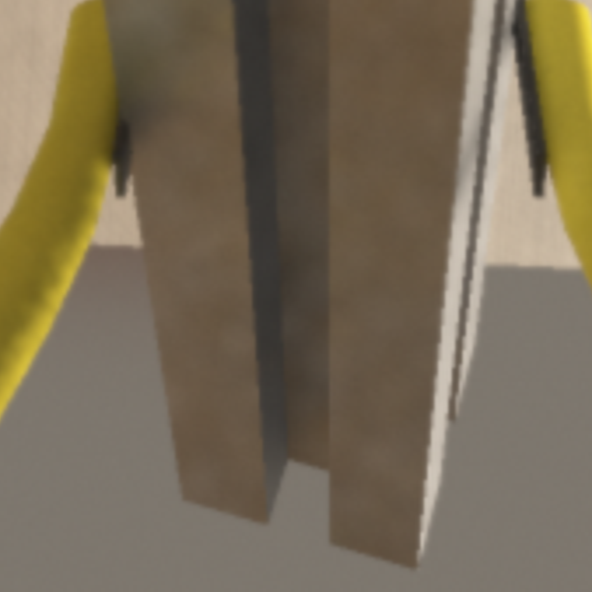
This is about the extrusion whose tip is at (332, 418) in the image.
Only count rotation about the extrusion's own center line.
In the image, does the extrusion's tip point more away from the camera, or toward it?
away
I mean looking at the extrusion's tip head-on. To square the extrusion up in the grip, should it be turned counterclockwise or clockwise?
clockwise
